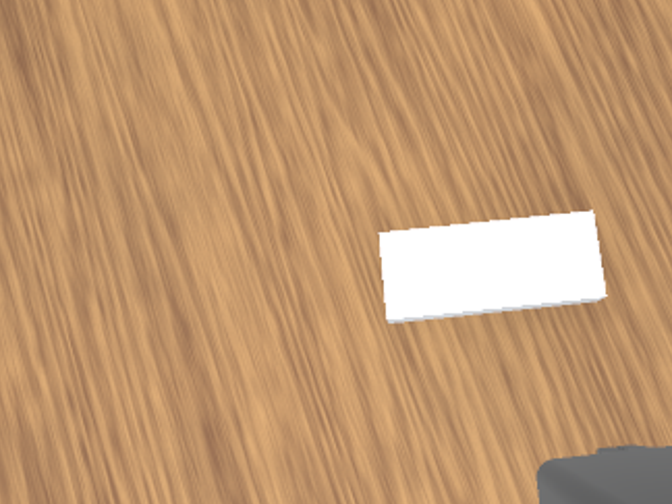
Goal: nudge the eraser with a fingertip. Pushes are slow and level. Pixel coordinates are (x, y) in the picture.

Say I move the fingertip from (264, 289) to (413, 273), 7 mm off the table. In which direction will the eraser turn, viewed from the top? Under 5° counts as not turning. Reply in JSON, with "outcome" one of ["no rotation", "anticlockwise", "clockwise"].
{"outcome": "no rotation"}
